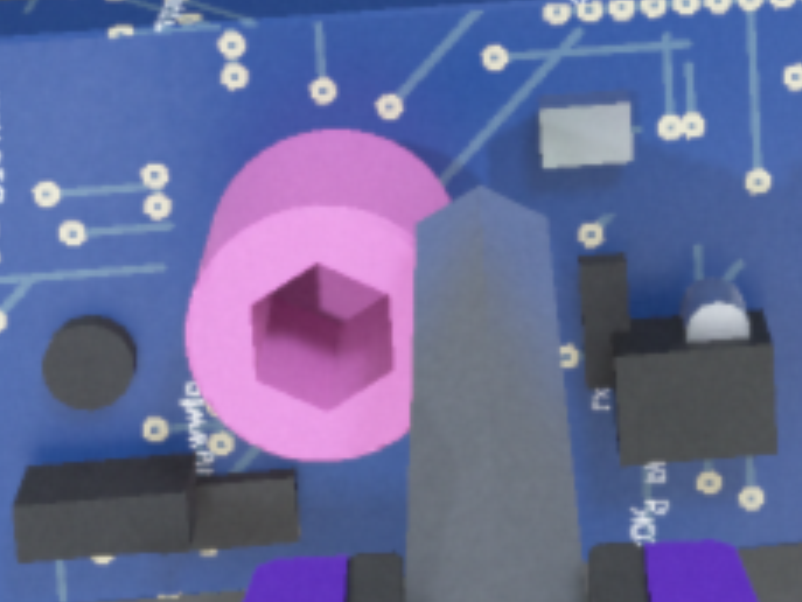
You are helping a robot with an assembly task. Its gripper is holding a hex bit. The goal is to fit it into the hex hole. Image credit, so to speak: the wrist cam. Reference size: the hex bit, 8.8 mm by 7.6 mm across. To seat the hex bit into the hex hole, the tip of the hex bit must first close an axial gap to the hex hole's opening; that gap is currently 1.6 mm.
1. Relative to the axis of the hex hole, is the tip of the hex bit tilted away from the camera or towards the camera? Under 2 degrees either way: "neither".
towards

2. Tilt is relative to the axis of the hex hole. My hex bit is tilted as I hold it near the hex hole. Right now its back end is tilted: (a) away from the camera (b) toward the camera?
a

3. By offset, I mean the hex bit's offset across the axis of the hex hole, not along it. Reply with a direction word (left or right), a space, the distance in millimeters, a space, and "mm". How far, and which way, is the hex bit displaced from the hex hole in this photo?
right 9 mm

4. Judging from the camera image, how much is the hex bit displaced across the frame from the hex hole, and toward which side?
9 mm toward the right

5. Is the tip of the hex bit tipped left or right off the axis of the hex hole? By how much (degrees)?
left, 1 degree

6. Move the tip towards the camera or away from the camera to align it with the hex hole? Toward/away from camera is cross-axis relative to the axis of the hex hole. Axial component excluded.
away

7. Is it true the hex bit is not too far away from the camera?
Yes

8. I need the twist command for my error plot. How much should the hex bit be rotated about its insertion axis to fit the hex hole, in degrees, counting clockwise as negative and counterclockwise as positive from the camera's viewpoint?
2°

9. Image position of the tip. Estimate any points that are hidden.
(481, 250)

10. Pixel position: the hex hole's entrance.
(322, 337)

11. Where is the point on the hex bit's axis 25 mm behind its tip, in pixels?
(492, 525)

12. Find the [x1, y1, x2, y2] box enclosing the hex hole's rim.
[250, 266, 394, 408]

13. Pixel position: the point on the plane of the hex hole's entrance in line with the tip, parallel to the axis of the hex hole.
(481, 238)
